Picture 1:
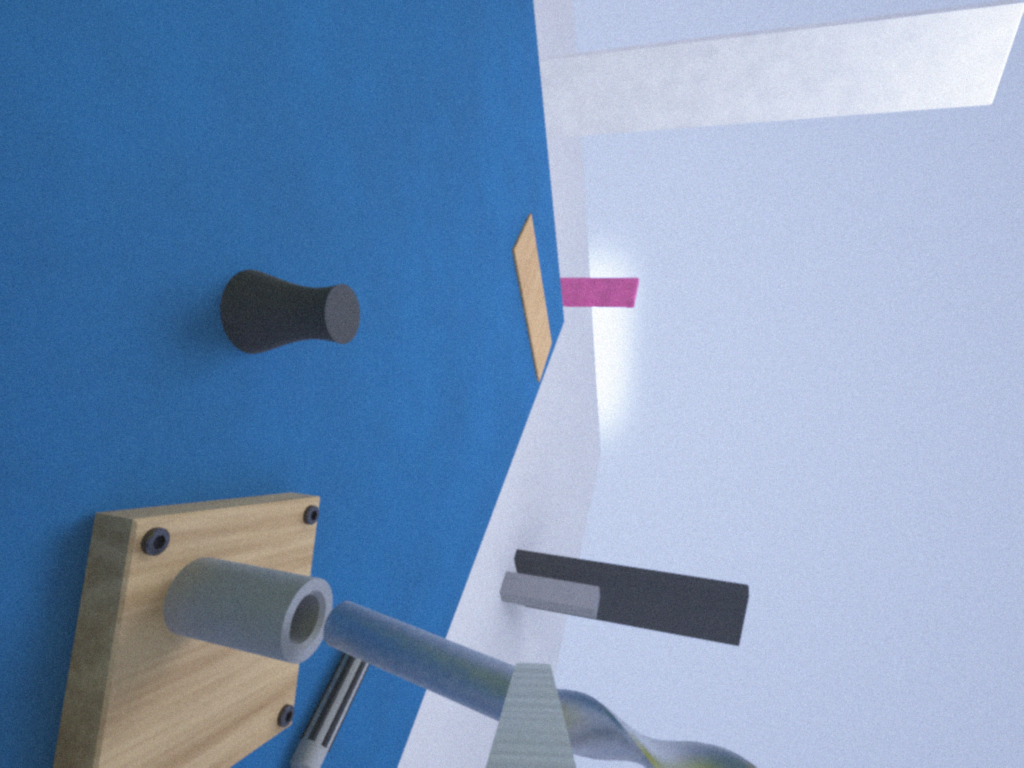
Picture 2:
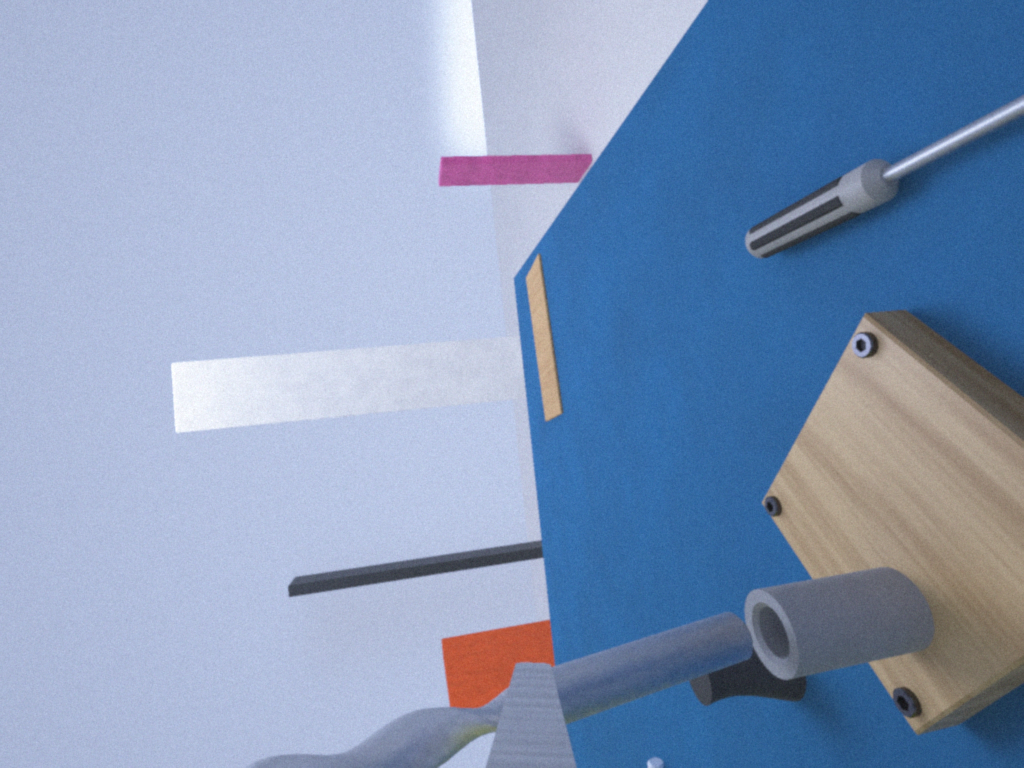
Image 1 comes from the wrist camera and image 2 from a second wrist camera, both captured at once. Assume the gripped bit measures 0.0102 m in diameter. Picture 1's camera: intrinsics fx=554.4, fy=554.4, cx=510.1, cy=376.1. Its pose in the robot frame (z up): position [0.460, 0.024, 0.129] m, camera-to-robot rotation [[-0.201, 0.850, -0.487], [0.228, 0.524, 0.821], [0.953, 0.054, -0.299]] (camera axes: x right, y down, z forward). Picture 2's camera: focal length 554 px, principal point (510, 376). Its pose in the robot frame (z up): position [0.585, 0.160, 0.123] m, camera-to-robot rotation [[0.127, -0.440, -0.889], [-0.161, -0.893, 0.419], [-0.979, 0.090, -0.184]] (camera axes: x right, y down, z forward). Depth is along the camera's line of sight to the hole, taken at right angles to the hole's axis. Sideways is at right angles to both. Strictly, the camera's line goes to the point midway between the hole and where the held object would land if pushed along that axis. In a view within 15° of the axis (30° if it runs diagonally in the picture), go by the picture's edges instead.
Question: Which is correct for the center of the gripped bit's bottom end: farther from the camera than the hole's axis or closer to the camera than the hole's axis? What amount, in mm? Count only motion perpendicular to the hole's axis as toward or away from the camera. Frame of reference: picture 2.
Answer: 0.9 mm farther
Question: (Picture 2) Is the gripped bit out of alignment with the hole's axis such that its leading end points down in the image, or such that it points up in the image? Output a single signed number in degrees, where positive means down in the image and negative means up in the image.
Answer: -6
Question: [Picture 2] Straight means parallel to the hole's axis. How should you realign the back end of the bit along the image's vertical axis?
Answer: Tilt it up
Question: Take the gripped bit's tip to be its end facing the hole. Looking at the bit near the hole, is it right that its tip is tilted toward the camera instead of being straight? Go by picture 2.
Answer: No
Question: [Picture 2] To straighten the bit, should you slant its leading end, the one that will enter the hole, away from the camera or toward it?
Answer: toward
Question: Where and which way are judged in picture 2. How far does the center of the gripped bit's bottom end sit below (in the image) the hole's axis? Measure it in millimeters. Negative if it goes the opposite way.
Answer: -0.9
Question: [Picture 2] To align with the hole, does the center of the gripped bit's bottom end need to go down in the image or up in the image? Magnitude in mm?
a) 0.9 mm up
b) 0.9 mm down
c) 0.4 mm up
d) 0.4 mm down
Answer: b
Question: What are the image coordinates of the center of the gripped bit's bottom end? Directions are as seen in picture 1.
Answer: (336, 621)
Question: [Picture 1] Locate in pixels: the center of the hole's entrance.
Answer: (308, 619)
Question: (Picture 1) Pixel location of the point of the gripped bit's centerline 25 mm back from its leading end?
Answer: (423, 658)
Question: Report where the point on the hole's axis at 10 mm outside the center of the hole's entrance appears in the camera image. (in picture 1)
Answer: (344, 627)
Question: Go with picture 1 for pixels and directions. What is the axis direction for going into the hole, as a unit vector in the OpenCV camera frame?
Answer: [-0.95, -0.05, 0.30]
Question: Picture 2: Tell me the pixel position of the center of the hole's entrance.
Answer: (769, 633)
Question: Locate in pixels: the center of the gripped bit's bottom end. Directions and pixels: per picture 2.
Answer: (739, 634)
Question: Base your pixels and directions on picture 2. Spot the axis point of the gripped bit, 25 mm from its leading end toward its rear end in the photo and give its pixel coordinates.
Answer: (645, 665)
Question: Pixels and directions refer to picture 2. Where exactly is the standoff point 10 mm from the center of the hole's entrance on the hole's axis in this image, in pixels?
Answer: (729, 640)
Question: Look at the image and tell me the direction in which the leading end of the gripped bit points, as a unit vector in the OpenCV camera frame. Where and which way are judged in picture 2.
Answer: [0.93, -0.11, 0.34]
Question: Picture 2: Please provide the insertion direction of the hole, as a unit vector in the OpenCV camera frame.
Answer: [0.98, -0.09, 0.18]
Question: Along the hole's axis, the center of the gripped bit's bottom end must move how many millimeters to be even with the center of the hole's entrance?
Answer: 6.9 mm
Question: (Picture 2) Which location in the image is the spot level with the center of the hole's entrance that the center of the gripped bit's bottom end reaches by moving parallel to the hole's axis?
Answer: (766, 629)
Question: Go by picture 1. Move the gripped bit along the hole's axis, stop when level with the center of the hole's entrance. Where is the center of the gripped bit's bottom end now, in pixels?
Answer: (311, 616)
